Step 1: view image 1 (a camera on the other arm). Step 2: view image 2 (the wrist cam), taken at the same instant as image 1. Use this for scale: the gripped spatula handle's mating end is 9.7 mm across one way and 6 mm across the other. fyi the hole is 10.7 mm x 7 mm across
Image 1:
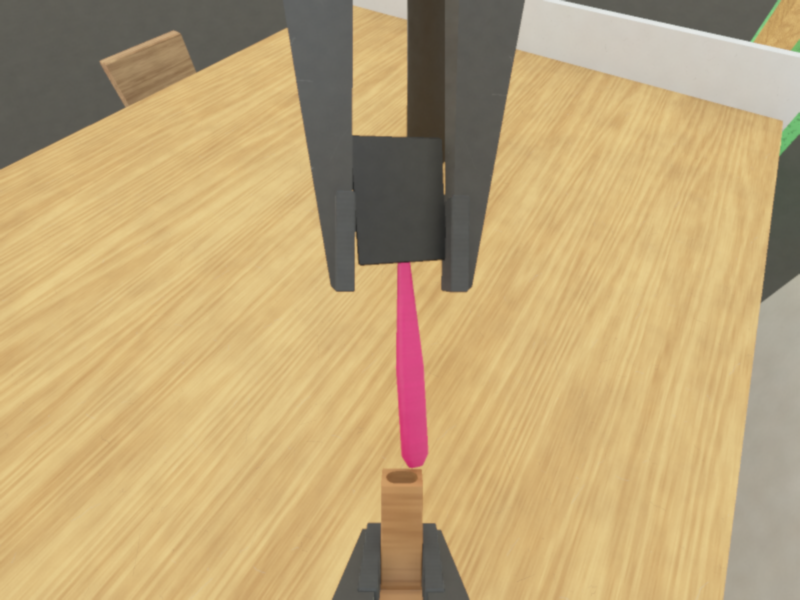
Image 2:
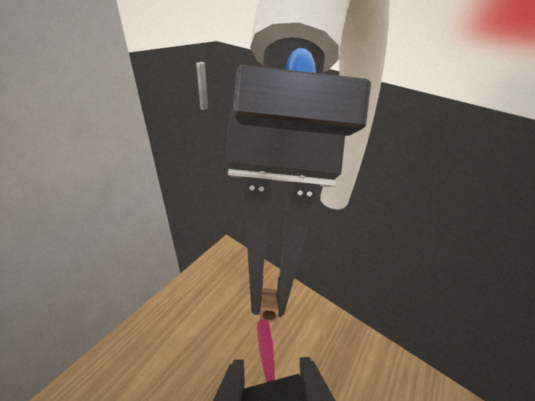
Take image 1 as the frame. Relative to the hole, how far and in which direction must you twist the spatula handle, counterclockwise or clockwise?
Twist it 17.7° clockwise.
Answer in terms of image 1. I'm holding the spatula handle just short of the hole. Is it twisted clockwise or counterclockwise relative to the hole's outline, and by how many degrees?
Counterclockwise, 17.7 degrees.
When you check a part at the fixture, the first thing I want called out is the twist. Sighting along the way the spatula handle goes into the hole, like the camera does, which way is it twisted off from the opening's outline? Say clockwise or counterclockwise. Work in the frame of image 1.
counterclockwise
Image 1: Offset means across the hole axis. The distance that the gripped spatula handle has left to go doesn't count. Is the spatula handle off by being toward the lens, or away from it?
Away from the lens, 4.9 mm.
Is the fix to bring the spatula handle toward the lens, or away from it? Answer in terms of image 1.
Toward the lens, 4.9 mm.
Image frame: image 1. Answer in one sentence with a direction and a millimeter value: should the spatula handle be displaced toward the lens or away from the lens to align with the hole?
It should be displaced 4.9 mm toward the lens.
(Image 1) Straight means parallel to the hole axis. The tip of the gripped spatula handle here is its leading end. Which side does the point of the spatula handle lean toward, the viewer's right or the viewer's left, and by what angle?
The viewer's right, 3.8°
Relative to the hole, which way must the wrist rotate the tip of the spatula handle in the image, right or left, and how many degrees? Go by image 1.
Left, 3.8 degrees
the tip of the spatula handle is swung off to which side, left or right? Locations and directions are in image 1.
right
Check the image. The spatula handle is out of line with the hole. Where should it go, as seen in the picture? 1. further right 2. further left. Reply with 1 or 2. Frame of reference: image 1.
2
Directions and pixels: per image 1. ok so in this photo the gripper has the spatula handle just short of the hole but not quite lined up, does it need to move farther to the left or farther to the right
farther to the left
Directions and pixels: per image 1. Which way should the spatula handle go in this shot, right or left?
It should go left.
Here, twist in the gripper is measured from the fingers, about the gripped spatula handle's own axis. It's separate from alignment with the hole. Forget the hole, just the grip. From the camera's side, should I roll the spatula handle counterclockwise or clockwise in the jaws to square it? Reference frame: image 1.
clockwise
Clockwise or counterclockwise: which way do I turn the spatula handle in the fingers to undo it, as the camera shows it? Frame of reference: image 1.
clockwise
